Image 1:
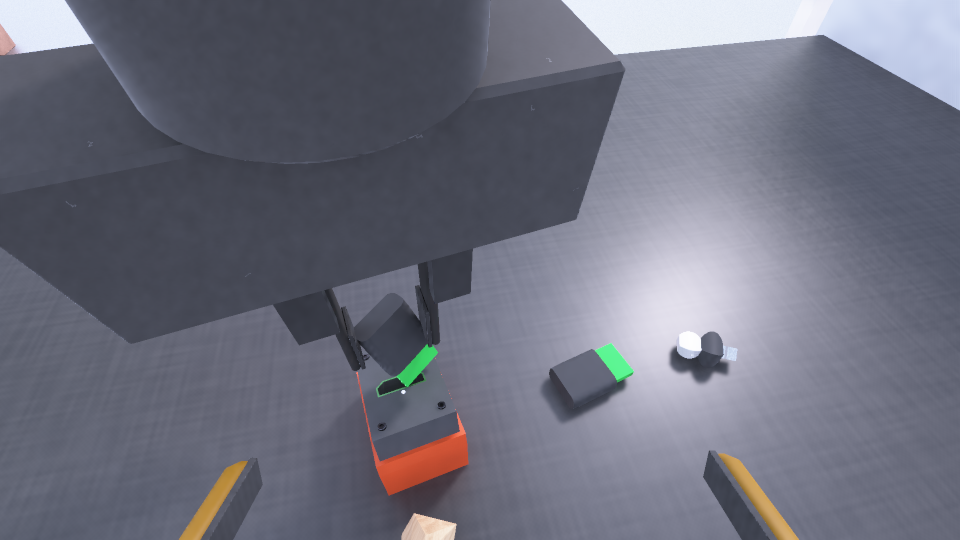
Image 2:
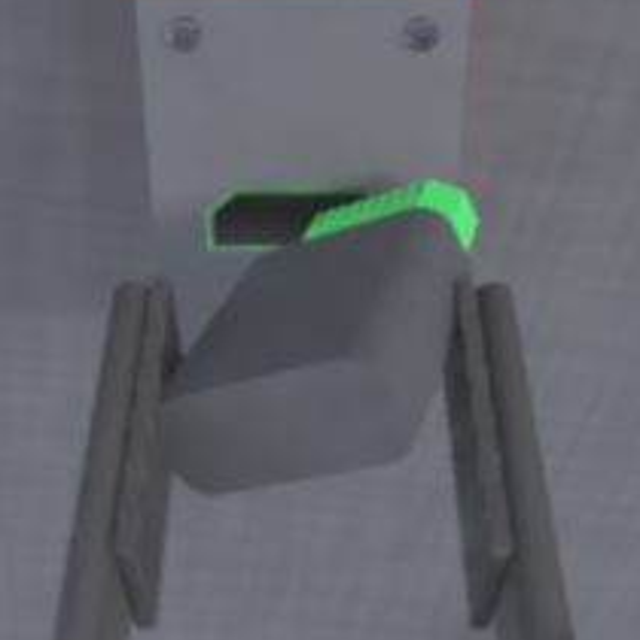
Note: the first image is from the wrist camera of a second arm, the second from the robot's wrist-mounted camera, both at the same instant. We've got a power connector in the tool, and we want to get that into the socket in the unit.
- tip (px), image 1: (418, 366)
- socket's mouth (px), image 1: (400, 382)
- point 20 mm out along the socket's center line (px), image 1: (392, 354)
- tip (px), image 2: (384, 221)
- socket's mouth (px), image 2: (299, 218)
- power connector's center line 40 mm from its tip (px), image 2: (288, 406)
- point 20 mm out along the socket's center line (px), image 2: (298, 286)
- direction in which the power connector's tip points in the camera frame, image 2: [0.28, -0.52, 0.80]
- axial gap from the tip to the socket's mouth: 5 mm
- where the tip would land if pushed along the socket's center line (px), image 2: (381, 206)
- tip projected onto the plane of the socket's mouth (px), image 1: (420, 372)
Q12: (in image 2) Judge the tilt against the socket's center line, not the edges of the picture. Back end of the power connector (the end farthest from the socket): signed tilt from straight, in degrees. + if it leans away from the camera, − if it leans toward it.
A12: 3°
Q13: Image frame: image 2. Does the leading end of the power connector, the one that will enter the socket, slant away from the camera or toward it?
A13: toward
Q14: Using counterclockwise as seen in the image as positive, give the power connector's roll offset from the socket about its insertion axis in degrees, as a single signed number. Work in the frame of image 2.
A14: 25
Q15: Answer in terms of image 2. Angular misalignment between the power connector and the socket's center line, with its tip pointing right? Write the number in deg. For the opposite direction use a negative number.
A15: 17
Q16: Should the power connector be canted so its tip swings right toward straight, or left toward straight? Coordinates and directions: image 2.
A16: Left
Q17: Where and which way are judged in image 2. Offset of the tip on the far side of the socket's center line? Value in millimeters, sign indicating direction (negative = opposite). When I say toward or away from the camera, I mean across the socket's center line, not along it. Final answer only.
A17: -1
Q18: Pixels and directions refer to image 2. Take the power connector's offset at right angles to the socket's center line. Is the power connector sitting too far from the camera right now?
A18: No
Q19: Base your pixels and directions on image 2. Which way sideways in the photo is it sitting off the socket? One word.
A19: right
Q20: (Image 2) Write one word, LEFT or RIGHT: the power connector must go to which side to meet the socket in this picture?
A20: LEFT
